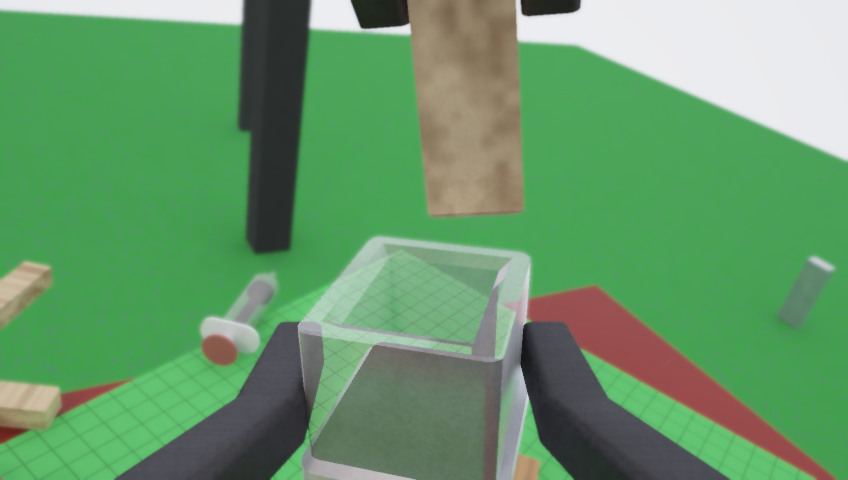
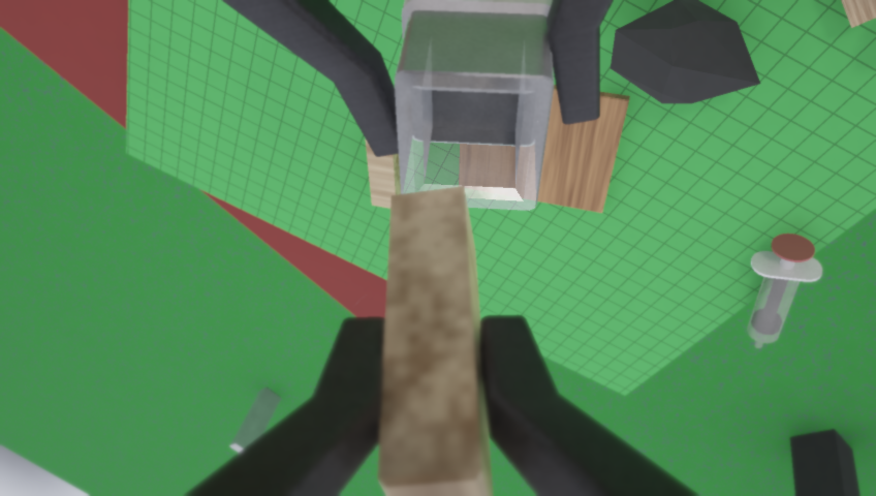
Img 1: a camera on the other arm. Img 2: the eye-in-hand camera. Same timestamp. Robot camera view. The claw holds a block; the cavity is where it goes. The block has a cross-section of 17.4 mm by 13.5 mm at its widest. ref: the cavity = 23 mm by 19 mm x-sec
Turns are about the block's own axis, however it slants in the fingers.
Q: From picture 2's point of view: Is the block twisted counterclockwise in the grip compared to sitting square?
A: yes

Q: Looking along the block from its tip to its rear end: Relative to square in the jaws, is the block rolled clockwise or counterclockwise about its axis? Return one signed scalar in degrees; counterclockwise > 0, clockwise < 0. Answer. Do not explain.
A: -8.9

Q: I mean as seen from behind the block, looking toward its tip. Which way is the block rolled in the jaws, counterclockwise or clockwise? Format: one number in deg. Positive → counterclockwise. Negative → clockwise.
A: 8.9

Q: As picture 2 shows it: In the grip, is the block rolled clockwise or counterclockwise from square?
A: counterclockwise
